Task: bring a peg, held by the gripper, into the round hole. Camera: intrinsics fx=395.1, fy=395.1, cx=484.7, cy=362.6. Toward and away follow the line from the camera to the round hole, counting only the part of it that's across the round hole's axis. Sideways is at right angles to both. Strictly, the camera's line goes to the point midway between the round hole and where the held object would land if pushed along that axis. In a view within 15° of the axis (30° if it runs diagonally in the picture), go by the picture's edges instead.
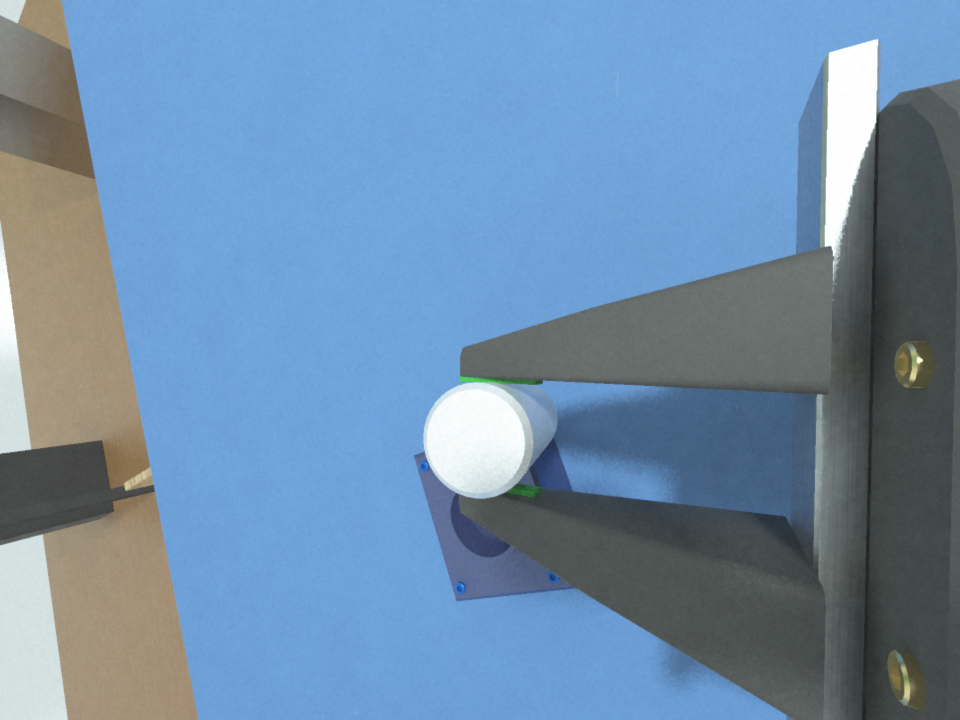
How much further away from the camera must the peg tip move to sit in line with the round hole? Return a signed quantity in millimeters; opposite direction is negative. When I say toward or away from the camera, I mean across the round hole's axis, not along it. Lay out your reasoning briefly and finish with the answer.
Leading end at [521, 418], round hole at [481, 519]
Gap along the axis ≈ 4.6 mm
Pushed straight in, it lands at [527, 416]
Its miss has a component of 87.9 px towards the camera
Scale that way ≈ 2.53 px/mm
Offset = 87.9 / 2.53 = 34.7 mm
=> 34.7
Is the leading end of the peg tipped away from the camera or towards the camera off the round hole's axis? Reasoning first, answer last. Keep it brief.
Leading end at [521, 418]
50 mm back along its center line: [475, 440]
If it were straight, that would be at [426, 448]
The difference has a component of 43.7 px towards the camera
At about 4.05 px/mm, that's 43.7 / 4.05 = 10.8 mm
Its rear end leans asin(10.8 / 50) = 12° that way, so its leading end points away from the camera
=> away
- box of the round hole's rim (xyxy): [450, 481, 515, 557]
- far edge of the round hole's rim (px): [455, 532]
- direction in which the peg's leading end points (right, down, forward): [0.27, 0.04, 0.96]
